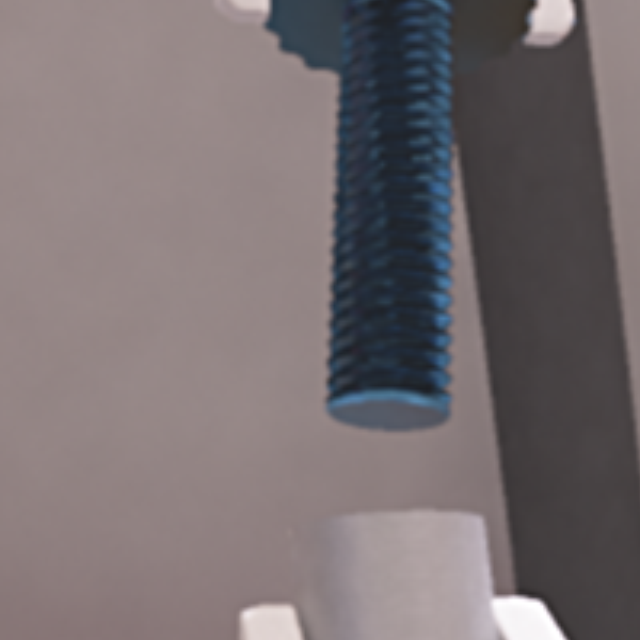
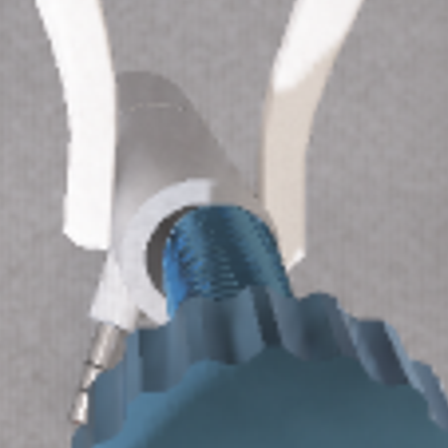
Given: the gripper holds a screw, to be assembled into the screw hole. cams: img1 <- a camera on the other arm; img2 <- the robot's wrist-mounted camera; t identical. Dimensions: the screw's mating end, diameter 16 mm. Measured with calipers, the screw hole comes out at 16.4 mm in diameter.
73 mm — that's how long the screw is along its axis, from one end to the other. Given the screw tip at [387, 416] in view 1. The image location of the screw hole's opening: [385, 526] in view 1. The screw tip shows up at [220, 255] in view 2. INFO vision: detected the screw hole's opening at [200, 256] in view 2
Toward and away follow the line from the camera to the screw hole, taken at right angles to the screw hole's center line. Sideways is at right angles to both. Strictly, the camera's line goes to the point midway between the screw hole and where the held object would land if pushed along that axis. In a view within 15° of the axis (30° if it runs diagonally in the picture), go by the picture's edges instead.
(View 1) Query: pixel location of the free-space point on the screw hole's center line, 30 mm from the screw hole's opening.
[363, 297]
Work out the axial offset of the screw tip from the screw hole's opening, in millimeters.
12.7
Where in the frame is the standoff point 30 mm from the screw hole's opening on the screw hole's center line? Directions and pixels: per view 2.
[245, 341]
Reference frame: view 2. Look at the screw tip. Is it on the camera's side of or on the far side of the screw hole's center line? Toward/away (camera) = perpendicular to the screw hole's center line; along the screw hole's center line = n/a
Camera's side
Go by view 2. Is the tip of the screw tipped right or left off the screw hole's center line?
Right
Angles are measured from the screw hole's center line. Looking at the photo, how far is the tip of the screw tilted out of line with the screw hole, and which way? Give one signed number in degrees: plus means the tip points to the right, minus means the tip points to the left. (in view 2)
6°
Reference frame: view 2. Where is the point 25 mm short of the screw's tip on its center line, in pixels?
[235, 329]
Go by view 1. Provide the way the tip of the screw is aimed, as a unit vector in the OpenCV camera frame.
[-0.09, 0.93, -0.37]
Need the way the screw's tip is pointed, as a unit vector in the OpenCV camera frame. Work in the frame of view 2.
[0.08, -0.22, 0.97]
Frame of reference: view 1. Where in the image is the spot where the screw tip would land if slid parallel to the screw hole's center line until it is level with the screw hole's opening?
[398, 520]
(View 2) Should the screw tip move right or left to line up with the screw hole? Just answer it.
Left
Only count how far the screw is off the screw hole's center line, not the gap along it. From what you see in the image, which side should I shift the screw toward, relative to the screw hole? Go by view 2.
The left
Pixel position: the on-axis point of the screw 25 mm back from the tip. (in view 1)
[392, 231]
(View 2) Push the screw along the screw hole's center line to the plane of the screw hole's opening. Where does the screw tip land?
[202, 224]
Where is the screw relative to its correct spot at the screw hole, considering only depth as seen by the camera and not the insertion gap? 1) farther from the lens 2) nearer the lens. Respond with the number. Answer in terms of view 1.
2
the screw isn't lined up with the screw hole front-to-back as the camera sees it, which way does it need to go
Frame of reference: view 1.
back, away from the camera
